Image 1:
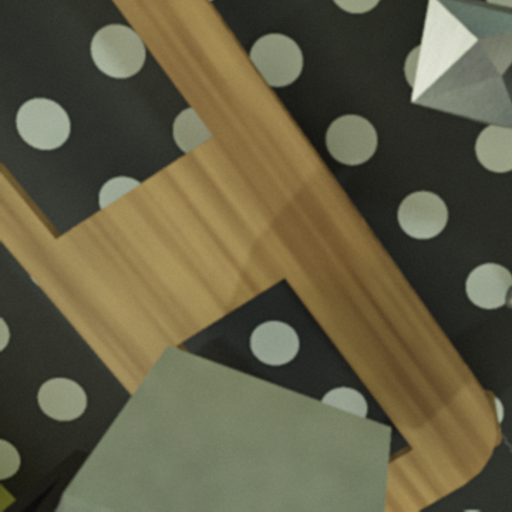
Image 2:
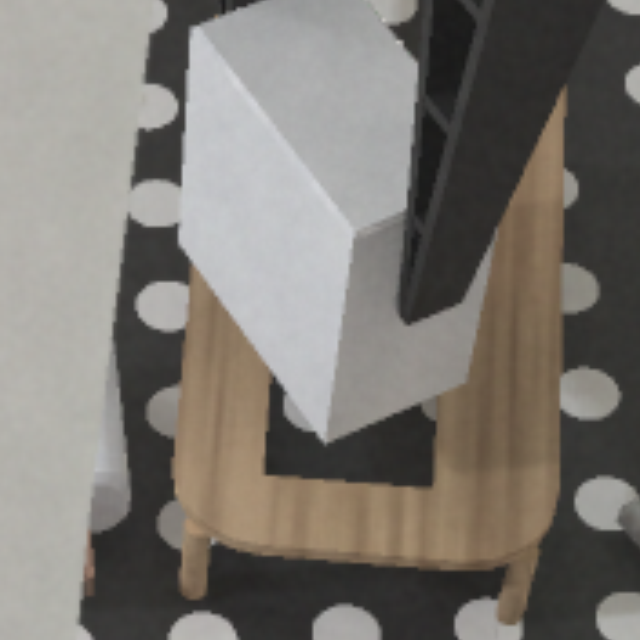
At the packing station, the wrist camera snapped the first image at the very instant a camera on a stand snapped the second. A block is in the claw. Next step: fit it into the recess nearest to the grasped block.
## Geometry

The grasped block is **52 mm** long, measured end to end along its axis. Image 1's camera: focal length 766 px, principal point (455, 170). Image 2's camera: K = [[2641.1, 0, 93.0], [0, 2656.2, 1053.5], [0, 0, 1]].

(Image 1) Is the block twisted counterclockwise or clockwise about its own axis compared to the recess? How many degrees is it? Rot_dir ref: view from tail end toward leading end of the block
34° counterclockwise
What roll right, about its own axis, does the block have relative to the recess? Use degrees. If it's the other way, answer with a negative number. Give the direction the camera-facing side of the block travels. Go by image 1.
-34
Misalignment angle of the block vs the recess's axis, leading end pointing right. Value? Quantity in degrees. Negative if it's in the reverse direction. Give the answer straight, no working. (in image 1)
0
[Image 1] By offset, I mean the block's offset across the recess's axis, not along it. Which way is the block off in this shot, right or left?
It's off to the left.
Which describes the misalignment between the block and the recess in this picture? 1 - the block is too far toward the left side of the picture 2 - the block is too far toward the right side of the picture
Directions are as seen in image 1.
1
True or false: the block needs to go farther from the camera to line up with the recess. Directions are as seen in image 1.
False
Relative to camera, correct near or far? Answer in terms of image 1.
Near
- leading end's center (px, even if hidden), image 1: (259, 439)
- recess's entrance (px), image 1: (297, 398)
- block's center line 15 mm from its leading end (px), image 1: (244, 480)
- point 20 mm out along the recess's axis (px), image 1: (283, 447)
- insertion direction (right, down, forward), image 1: [-0.04, -0.24, 0.97]
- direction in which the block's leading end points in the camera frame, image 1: [-0.04, -0.24, 0.97]
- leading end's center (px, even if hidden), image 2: (319, 314)
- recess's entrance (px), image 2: (355, 364)
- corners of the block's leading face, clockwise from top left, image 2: (184, 247), (313, 194), (458, 384), (325, 442)
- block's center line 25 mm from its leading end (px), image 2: (332, 214)
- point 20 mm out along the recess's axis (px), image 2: (367, 289)
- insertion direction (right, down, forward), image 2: [-0.01, 0.44, 0.90]
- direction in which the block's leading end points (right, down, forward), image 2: [-0.01, 0.44, 0.90]
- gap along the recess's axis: 11 mm
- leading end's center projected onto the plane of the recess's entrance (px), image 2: (314, 357)
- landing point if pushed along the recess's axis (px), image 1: (268, 412)
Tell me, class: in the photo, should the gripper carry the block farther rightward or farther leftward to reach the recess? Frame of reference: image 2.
It should carry it farther rightward.
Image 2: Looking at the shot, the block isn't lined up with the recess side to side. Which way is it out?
Left
